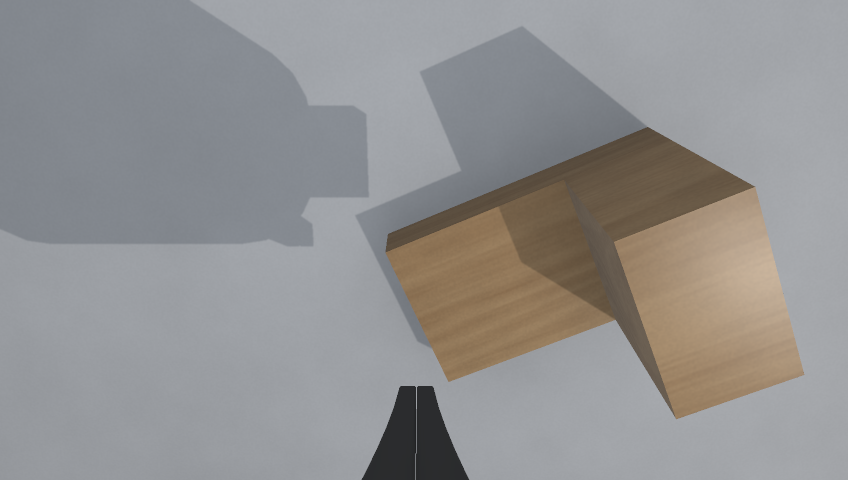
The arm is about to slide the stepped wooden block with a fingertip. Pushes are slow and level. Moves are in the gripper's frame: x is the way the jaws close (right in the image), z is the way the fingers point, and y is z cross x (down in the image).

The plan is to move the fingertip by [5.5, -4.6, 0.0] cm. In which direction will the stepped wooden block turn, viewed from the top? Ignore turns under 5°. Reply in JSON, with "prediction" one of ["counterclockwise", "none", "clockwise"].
{"prediction": "clockwise"}

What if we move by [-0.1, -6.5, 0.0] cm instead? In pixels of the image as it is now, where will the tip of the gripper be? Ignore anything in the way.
[408, 114]

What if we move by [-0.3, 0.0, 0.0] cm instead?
[401, 397]

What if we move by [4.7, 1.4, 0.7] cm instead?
[606, 427]

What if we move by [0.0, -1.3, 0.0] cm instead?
[416, 347]
